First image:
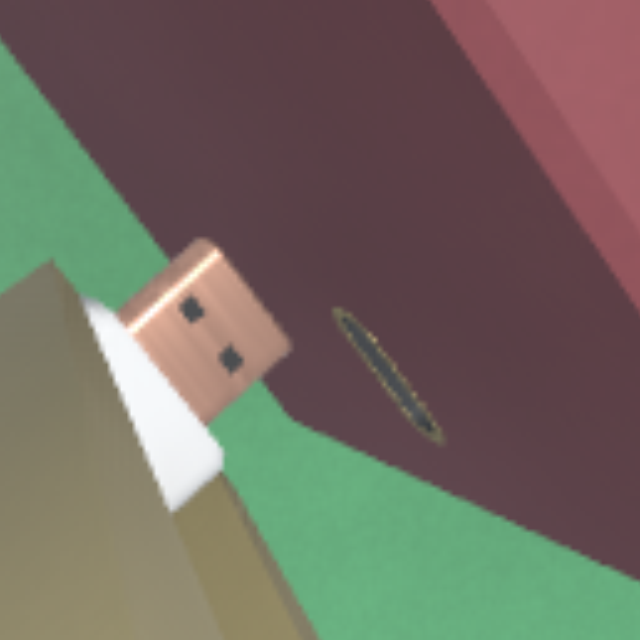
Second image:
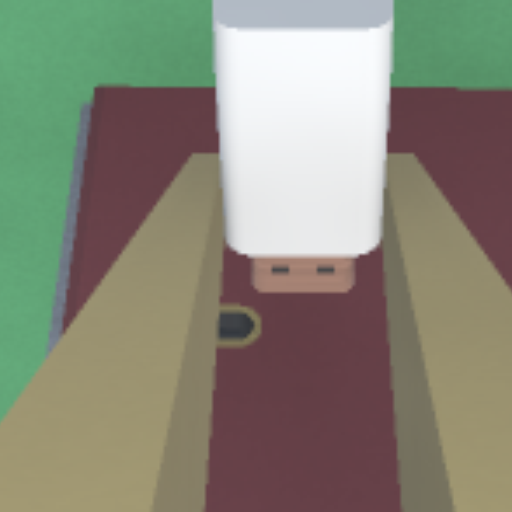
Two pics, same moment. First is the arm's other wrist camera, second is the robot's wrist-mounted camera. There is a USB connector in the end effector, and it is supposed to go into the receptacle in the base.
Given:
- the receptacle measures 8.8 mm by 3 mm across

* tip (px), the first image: (247, 291)
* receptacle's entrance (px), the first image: (388, 375)
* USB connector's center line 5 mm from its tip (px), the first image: (180, 351)
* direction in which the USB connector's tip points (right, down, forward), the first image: [0.74, -0.66, 0.12]
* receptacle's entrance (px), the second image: (201, 326)
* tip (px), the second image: (303, 283)
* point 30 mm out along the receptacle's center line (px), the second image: (181, 60)
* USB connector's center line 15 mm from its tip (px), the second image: (303, 158)
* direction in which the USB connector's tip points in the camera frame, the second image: [0.00, 0.67, 0.75]
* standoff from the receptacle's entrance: 3 mm
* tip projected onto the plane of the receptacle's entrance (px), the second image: (302, 305)
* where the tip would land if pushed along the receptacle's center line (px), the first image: (287, 256)

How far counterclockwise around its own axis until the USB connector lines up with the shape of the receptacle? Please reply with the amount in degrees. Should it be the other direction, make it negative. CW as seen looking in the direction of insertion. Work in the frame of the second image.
0

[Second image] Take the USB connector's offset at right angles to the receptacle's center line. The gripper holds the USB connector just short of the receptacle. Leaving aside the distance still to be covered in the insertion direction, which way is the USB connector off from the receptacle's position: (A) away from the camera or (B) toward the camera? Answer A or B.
A

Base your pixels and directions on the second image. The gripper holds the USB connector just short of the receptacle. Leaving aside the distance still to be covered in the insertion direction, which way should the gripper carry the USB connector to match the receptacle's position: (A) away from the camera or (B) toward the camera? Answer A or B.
B

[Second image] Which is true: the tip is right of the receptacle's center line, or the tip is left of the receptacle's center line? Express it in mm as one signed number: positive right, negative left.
8

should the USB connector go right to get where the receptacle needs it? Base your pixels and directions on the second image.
no

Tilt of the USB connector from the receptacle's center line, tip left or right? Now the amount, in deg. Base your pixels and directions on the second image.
0°

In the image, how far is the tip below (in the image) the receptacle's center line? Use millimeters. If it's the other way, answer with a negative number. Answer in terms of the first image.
-9

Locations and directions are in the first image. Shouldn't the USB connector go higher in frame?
No
